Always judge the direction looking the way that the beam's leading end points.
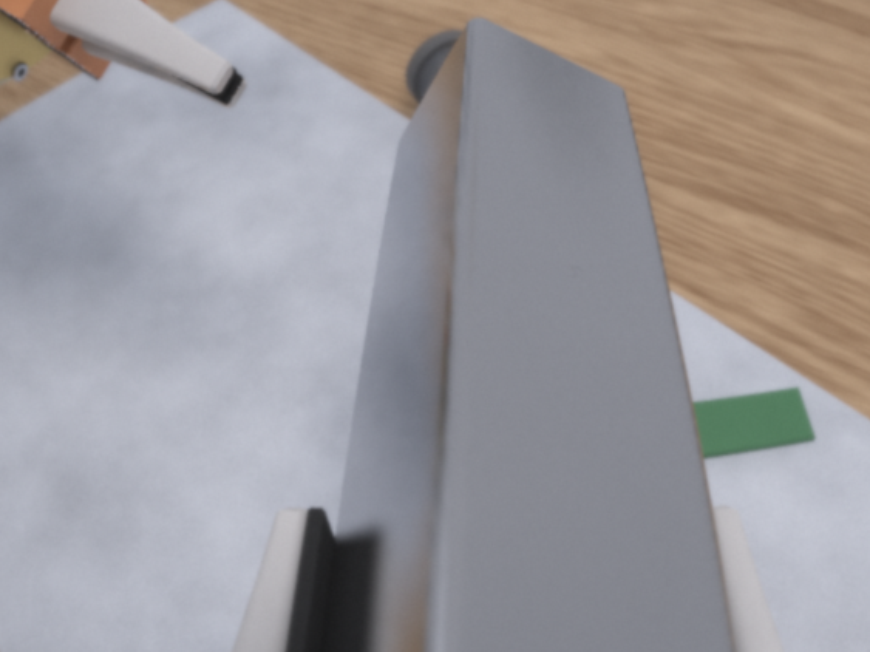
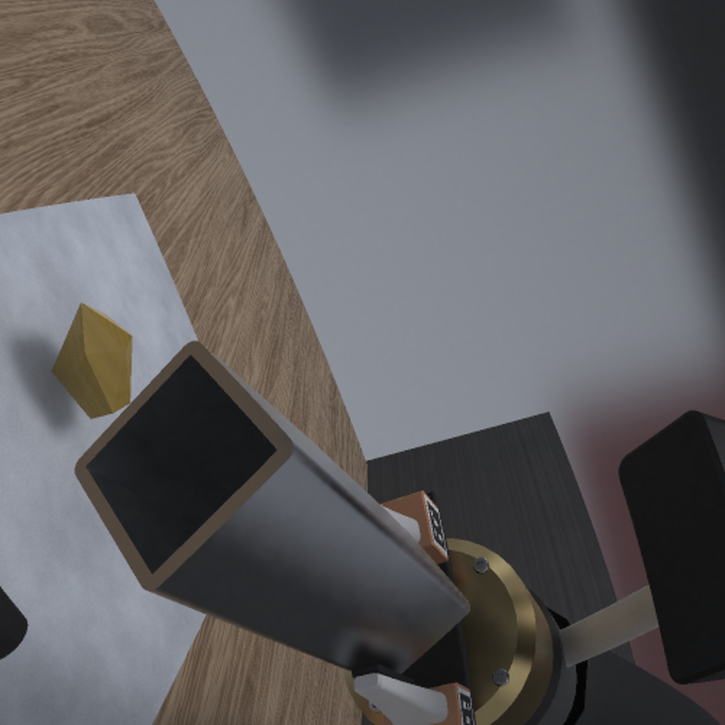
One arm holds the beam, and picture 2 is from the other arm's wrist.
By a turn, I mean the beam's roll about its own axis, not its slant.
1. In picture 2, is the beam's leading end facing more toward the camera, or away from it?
toward

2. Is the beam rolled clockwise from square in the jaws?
yes

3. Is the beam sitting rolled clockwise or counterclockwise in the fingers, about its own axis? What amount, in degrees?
clockwise, 29.3 degrees

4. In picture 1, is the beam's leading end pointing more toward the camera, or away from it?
away
